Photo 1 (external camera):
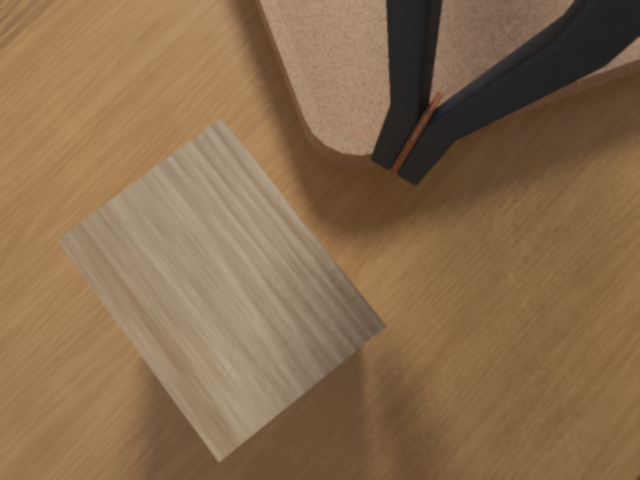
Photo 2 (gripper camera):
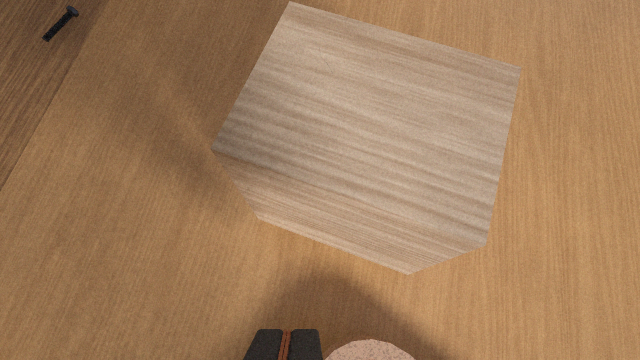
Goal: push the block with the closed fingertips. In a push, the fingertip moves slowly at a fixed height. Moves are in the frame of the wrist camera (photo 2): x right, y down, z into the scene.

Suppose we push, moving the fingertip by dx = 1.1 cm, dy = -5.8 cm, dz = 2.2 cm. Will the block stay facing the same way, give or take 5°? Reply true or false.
false

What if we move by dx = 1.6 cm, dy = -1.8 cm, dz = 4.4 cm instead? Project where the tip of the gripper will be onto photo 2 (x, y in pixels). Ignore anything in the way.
(334, 257)

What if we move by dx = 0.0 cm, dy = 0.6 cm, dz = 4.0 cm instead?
(296, 316)

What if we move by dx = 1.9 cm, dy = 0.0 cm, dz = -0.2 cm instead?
(347, 351)

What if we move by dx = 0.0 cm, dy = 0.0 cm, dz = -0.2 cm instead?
(287, 350)
